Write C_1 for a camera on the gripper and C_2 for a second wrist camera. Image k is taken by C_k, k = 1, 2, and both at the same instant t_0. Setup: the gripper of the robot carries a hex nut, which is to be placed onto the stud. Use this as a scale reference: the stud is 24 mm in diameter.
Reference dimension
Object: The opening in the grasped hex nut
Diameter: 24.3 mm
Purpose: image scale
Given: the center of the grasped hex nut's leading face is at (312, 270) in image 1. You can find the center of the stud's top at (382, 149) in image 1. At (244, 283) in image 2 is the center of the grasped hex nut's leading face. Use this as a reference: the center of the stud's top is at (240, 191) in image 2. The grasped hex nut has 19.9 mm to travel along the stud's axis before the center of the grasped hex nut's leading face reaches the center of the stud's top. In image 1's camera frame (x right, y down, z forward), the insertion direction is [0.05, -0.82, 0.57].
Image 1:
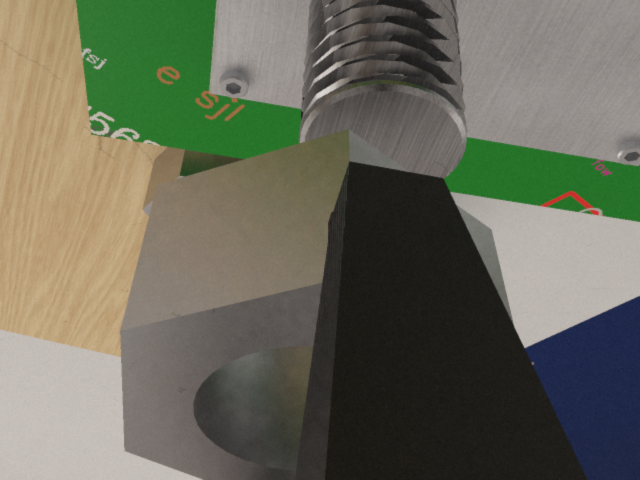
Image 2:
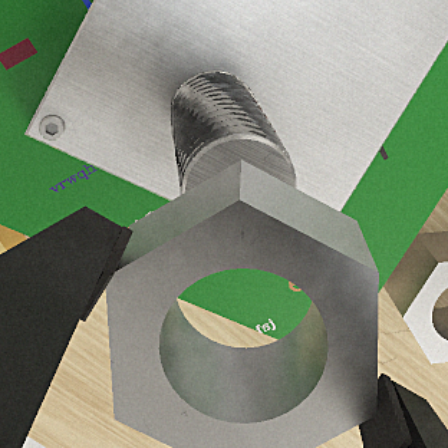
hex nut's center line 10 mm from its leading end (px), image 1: (311, 335)
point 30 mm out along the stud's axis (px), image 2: (266, 270)
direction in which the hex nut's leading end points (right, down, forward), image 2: [0.01, -0.18, 0.98]
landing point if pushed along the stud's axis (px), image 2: (230, 230)
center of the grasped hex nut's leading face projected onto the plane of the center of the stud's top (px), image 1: (320, 151)
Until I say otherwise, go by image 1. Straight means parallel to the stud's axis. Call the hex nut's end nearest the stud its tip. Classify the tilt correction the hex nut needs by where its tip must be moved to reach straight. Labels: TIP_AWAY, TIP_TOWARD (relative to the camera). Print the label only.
TIP_TOWARD
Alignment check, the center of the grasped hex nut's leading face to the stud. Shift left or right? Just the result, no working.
right
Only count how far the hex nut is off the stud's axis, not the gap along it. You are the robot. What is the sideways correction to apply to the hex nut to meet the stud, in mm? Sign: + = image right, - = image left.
+9 mm
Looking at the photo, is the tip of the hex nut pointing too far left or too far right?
It's pointing too far left.
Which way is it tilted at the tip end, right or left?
left
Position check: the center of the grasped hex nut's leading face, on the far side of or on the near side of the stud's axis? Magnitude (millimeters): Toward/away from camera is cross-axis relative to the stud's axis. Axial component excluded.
far side, 1 mm
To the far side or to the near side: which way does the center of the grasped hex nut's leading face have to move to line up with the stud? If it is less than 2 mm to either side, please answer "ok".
ok
